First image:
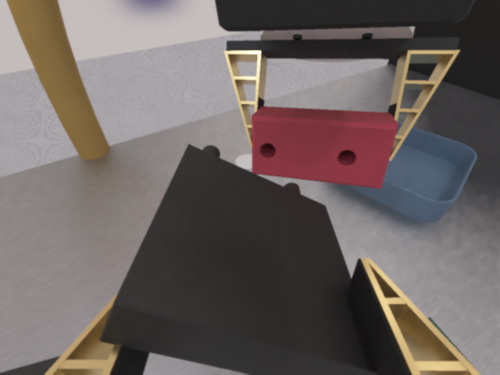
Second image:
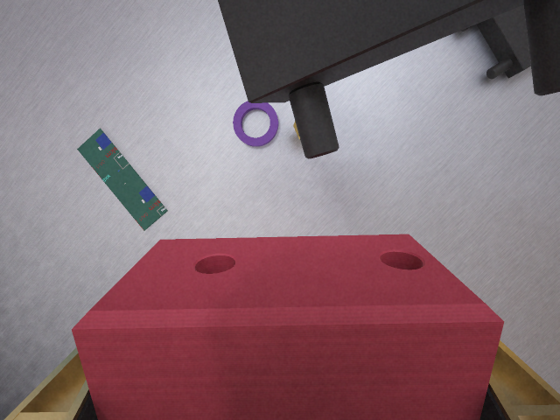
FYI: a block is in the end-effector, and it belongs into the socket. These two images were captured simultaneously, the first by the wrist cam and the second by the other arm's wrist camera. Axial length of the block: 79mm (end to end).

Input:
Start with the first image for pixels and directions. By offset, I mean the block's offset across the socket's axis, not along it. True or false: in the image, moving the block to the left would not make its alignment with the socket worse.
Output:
False
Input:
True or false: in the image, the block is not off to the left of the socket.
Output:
False
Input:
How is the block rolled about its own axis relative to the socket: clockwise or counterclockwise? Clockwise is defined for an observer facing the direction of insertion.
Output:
clockwise
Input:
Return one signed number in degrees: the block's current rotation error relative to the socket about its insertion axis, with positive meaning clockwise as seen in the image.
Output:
28.9
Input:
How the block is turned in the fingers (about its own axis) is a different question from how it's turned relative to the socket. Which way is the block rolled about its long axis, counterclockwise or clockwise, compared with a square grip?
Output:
clockwise
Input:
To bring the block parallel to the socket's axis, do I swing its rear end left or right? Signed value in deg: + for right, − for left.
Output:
-16.3
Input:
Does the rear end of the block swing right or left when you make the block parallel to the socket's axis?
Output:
left
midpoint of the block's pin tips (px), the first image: [252, 171]
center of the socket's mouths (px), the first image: [305, 154]
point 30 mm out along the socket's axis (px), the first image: [299, 179]
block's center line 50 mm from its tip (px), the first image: [252, 255]
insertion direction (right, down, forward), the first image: [0.28, -0.47, 0.84]
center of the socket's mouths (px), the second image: [307, 260]
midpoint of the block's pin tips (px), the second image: [421, 128]
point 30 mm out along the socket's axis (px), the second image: [308, 123]
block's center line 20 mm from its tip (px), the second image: [399, 19]
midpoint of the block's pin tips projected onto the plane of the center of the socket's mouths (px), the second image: [405, 259]
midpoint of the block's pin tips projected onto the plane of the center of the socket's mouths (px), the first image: [266, 150]
